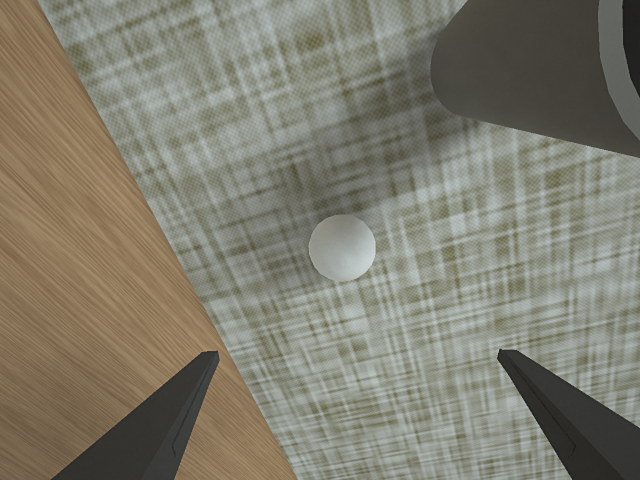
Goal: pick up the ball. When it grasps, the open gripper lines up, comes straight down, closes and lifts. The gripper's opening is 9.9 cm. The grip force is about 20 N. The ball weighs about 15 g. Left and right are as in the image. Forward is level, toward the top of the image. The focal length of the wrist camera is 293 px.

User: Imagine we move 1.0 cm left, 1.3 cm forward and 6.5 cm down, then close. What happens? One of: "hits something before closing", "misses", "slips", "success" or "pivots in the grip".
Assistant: success

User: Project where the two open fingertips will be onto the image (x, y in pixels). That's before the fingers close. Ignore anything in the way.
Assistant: [238, 249] and [419, 246]
